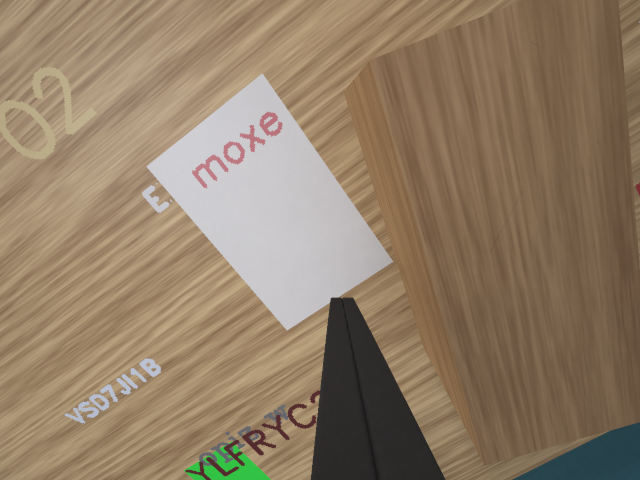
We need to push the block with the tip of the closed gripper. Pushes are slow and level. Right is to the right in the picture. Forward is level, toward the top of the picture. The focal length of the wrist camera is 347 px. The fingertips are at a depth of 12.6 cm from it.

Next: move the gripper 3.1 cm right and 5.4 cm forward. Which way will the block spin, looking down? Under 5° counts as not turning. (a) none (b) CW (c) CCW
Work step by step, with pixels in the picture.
The push goes from [341, 310] to [442, 157].
In the picture, it goes mostly up.
The center of mass is at [478, 235]. Projected to the push's height, it's at [507, 253].
The push's line passes left of the center of mass.
Pushing up, left of the center of mass, turns it clockwise.
Answer: b
